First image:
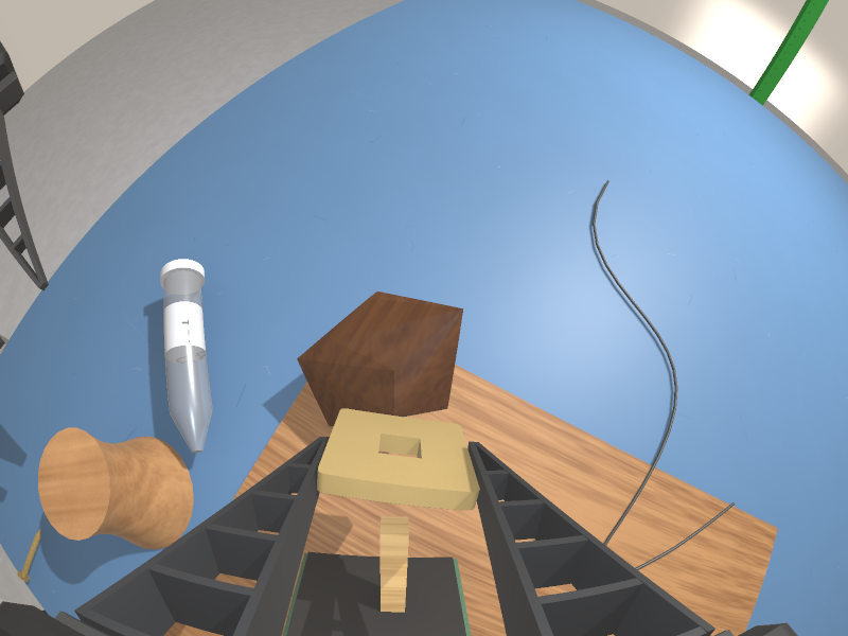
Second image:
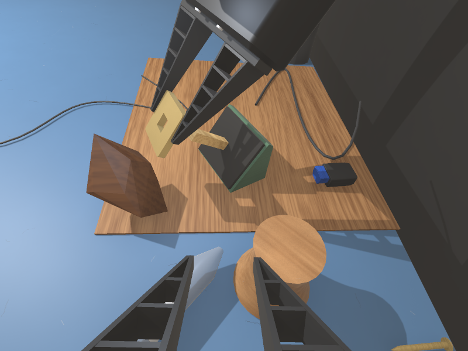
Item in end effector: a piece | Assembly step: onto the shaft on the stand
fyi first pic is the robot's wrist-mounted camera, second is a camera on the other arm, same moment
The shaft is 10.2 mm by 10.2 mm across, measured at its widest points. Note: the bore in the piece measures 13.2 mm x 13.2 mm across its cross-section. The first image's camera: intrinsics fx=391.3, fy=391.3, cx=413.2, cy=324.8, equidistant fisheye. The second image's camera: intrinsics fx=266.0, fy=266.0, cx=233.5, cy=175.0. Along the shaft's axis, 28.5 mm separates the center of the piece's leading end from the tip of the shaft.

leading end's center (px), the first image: (397, 463)
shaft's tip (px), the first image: (394, 525)
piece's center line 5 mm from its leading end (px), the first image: (399, 450)
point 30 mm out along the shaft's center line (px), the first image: (396, 457)
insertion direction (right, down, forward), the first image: [-0.04, 0.98, 0.20]
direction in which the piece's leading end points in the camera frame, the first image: [-0.15, 0.97, 0.19]
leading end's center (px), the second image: (168, 125)
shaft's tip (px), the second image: (191, 133)
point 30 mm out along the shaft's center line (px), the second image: (166, 126)
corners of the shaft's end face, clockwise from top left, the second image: (192, 126), (196, 132), (191, 141), (187, 135)
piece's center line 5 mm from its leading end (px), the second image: (164, 123)
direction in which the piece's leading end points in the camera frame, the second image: [0.69, 0.18, 0.70]
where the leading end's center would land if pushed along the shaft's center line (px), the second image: (192, 132)
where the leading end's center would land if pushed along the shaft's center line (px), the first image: (395, 528)
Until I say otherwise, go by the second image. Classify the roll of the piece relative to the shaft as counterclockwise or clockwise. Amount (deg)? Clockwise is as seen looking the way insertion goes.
clockwise, 1 degree
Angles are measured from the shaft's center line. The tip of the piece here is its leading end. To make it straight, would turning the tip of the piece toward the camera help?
No
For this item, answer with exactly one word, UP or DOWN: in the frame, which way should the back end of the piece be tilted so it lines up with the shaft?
DOWN
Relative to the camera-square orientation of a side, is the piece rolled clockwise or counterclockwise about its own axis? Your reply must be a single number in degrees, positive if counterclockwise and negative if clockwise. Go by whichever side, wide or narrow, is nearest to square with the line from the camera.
-25
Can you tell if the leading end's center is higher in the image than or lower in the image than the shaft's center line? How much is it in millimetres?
higher, 1.6 mm
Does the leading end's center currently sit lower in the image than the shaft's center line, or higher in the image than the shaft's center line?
higher
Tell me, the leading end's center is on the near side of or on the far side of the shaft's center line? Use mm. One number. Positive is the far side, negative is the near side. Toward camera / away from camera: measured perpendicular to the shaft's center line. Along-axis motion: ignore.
-0.4
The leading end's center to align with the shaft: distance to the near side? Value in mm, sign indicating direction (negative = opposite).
-0.4
